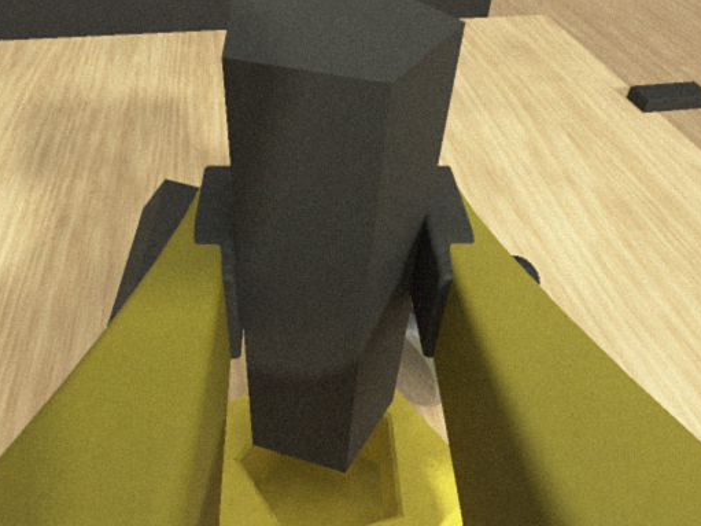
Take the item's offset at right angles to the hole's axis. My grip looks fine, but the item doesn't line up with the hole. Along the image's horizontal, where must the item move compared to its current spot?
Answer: To the right of it.

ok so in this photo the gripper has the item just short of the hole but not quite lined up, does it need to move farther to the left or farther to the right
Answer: farther to the right

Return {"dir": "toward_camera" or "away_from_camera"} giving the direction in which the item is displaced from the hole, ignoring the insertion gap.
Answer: {"dir": "away_from_camera"}

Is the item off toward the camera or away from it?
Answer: away
